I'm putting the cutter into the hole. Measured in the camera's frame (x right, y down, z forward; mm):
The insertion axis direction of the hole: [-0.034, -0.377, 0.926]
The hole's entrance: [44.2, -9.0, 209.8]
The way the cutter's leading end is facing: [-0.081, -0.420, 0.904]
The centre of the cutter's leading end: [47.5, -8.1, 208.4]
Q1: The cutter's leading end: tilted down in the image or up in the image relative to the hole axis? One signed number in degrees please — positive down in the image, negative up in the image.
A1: -2.8
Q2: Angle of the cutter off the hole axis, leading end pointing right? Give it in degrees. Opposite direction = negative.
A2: -2.7
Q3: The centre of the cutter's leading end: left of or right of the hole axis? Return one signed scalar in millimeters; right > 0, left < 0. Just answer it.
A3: 3
